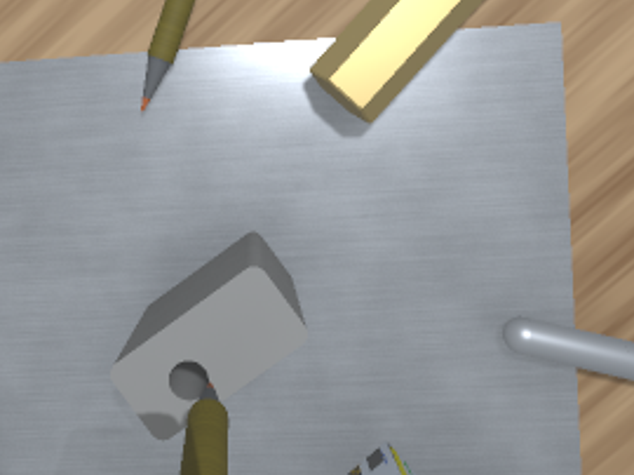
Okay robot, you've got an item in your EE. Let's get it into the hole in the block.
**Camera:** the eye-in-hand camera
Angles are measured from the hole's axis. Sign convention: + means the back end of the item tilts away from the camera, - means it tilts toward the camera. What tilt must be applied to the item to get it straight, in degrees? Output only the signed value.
-2
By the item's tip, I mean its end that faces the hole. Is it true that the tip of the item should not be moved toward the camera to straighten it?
Yes
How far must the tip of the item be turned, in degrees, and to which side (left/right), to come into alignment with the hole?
2 degrees, right
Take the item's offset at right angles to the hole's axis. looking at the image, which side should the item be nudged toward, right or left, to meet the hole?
left
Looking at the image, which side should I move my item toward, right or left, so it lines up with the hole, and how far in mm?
Left, 7.1 mm
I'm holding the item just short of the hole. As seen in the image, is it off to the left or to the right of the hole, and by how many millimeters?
To the right, 7.1 mm
